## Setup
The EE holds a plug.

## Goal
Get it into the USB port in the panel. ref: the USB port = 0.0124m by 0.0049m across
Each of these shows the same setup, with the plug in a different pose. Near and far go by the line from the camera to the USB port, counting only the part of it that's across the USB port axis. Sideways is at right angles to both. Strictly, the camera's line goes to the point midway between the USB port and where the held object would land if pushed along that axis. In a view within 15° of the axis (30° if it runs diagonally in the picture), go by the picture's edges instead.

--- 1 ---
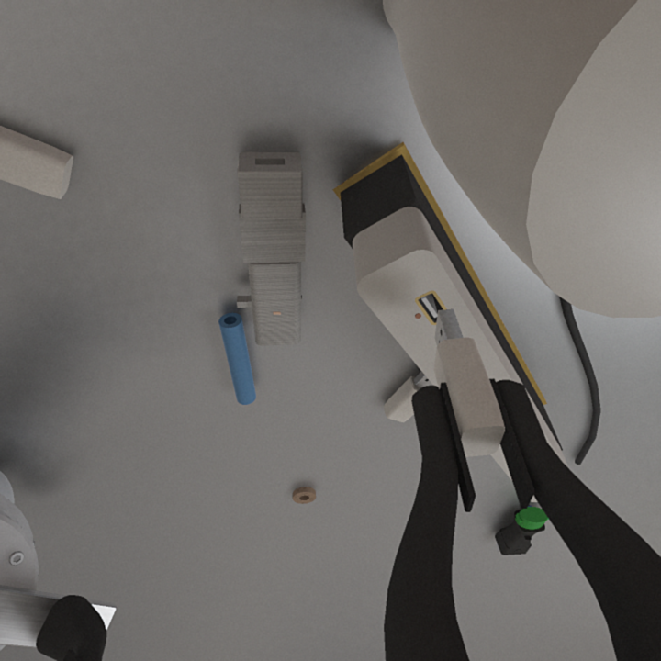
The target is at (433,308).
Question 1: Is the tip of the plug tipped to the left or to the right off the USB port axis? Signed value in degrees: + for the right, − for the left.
-0.8

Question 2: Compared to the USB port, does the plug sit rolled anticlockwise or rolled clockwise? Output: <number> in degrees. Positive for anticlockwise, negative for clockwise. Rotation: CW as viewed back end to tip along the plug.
-28.5

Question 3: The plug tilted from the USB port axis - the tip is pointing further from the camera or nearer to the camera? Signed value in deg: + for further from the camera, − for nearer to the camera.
-2.6

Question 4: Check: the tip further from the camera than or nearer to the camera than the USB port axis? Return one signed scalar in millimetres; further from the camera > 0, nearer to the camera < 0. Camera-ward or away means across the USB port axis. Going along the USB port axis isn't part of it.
-2.5
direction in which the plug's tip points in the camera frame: [-0.06, -0.73, 0.68]
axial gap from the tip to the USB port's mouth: 9.8 mm

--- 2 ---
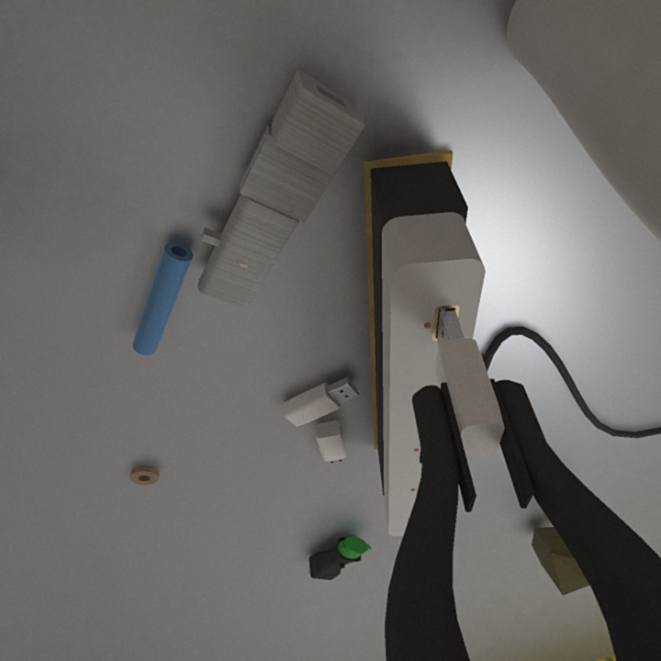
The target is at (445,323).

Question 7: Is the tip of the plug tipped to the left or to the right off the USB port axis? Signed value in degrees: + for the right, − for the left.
0.0

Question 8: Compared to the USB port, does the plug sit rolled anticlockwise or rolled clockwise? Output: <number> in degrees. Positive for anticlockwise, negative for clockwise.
0.0

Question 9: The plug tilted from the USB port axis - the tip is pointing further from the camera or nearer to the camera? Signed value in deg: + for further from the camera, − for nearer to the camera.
0.0

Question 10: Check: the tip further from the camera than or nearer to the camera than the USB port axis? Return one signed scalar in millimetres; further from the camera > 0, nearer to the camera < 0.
0.0
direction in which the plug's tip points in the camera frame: [-0.03, -0.71, 0.71]
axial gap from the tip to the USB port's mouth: 0.9 mm

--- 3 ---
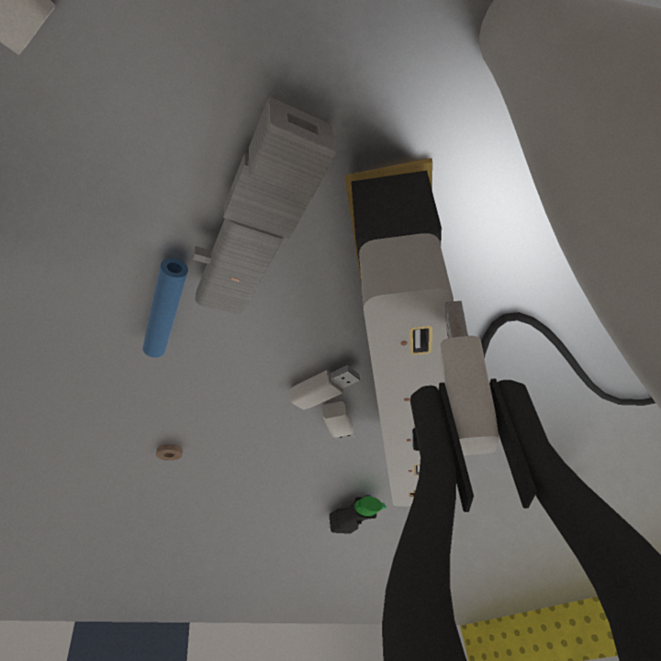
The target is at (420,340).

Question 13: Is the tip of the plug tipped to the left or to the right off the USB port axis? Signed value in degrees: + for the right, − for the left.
2.7

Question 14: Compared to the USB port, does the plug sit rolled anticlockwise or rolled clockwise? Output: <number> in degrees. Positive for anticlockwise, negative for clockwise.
3.9

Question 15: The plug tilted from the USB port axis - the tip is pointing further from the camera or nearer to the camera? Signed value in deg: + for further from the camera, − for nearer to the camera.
-6.3

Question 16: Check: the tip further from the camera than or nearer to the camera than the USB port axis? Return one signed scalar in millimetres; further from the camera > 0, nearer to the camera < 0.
-12.0
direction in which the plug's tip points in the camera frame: [0.00, -0.85, 0.52]
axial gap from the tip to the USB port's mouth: 1.1 mm

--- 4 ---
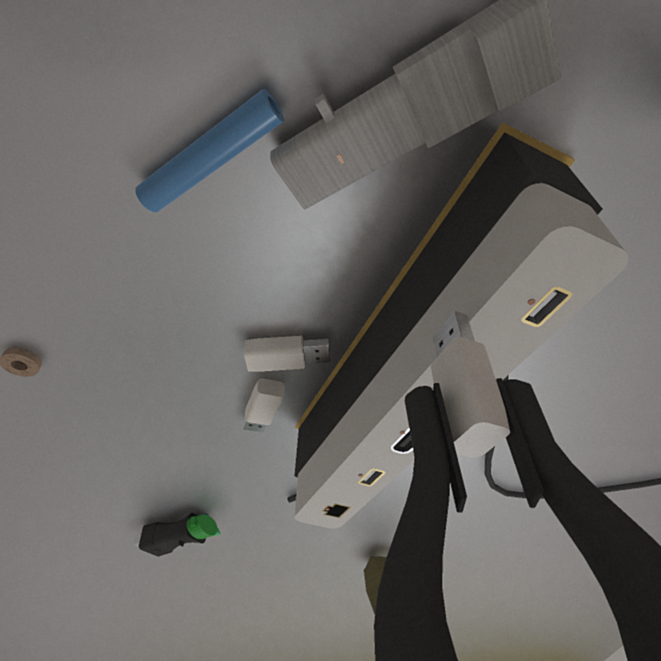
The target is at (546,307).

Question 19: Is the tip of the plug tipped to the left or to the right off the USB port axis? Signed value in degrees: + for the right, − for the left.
-0.4

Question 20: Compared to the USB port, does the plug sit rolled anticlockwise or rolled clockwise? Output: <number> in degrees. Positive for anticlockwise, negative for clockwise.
1.3

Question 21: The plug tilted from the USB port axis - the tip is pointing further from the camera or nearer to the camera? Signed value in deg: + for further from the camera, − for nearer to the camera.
-1.3
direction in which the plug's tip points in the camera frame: [0.01, -0.70, 0.71]
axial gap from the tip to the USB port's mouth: 0.2 mm

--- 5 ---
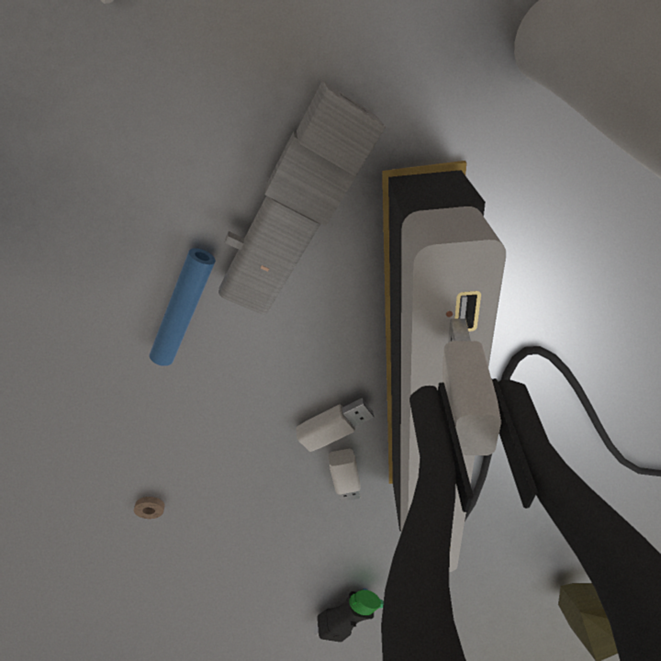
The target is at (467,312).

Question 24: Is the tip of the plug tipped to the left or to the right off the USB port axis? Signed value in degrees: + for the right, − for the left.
5.9

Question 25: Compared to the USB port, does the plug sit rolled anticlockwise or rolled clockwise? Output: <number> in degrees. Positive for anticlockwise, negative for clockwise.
0.0

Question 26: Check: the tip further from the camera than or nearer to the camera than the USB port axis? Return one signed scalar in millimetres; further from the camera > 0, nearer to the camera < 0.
3.8
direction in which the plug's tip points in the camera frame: [0.10, -0.60, 0.79]
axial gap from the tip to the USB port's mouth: 3.2 mm
